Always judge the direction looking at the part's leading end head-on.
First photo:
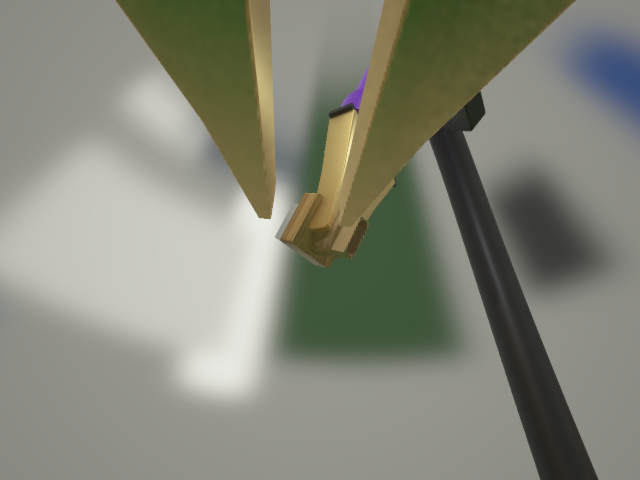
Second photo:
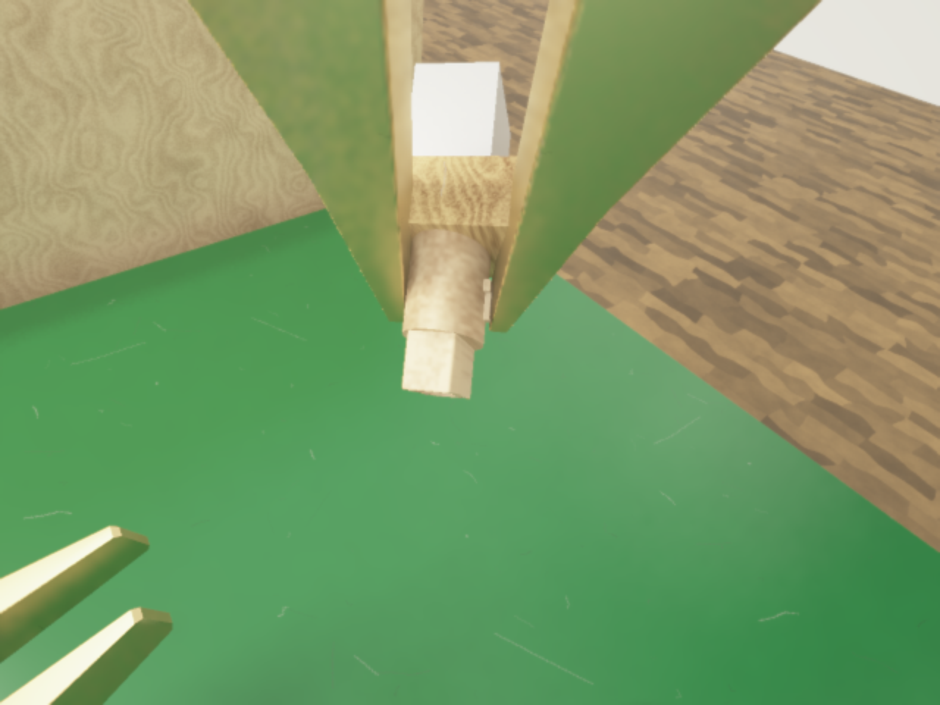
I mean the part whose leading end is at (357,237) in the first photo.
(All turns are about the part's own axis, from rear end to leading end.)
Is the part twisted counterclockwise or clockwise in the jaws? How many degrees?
12° counterclockwise

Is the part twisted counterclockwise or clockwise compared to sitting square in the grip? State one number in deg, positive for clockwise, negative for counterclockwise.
-12
